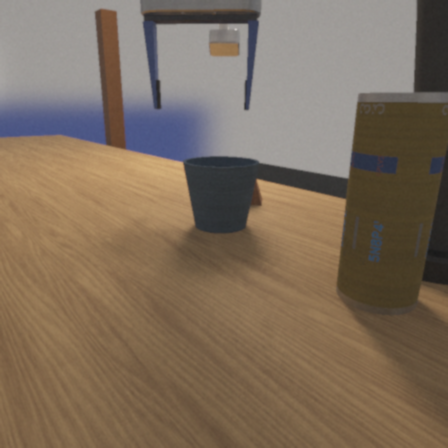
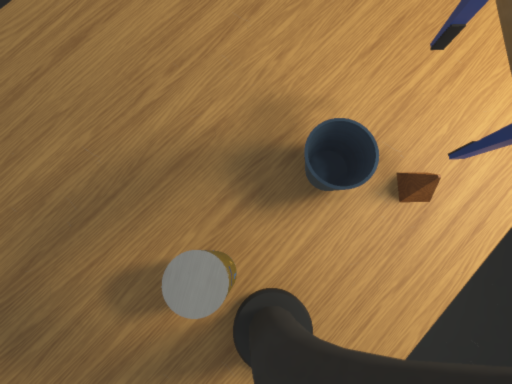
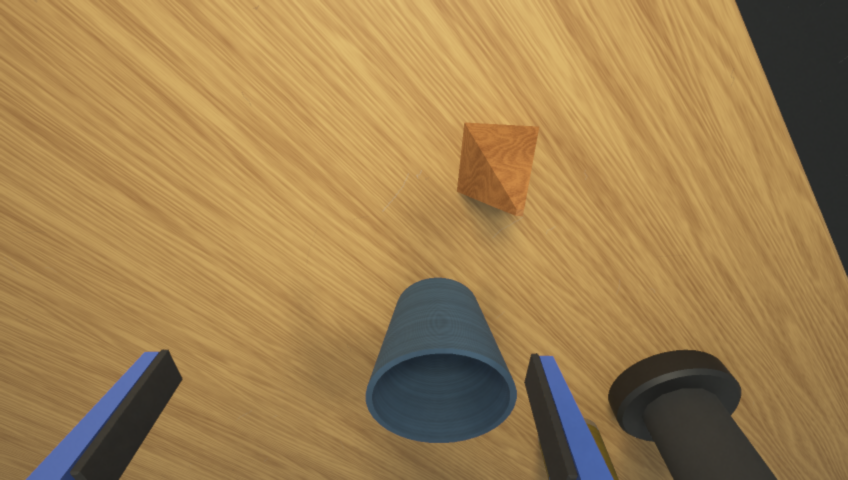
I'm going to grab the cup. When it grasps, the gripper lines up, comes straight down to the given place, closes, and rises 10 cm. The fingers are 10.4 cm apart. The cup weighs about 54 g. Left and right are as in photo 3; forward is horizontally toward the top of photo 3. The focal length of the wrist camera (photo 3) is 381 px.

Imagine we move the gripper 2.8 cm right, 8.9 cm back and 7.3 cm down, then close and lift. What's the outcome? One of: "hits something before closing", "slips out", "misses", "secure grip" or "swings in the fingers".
secure grip

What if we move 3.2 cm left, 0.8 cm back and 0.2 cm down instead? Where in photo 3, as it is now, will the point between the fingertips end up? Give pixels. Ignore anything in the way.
(254, 377)
